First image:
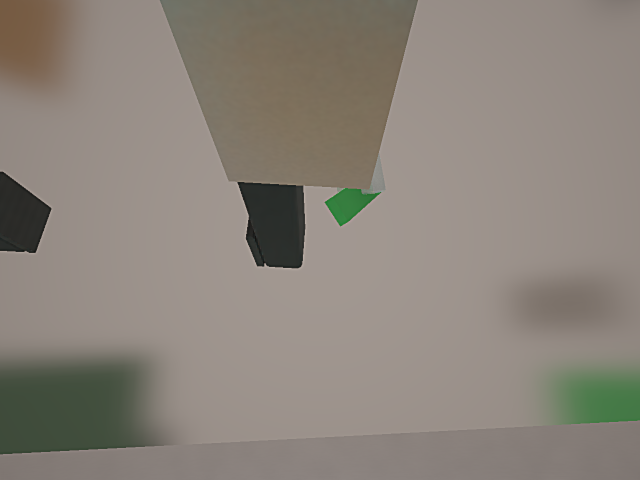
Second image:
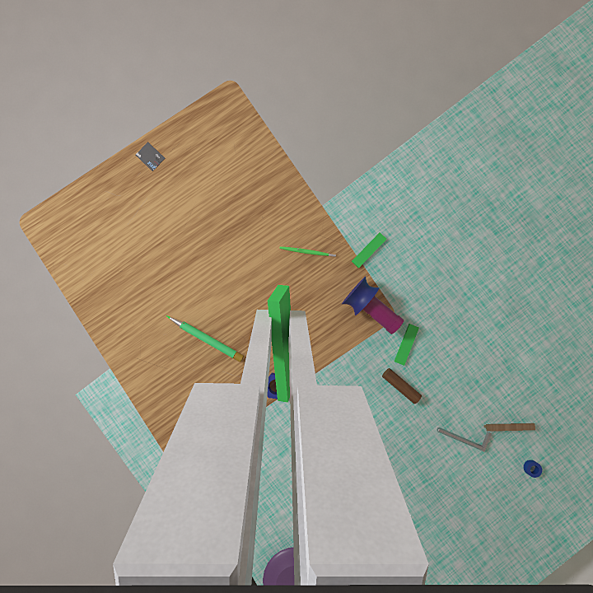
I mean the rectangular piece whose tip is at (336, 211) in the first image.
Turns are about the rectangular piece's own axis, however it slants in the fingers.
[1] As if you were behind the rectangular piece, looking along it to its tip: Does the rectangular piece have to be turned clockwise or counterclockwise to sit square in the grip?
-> Counterclockwise
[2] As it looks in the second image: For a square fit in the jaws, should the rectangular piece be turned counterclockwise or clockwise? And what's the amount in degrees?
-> 17 deg counterclockwise
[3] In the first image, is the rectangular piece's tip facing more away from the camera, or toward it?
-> Toward
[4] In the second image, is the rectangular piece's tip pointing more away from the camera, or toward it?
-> Away
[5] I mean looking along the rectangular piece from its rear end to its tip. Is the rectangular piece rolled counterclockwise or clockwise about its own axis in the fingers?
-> Clockwise
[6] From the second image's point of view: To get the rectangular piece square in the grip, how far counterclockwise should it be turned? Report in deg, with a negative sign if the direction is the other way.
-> 17
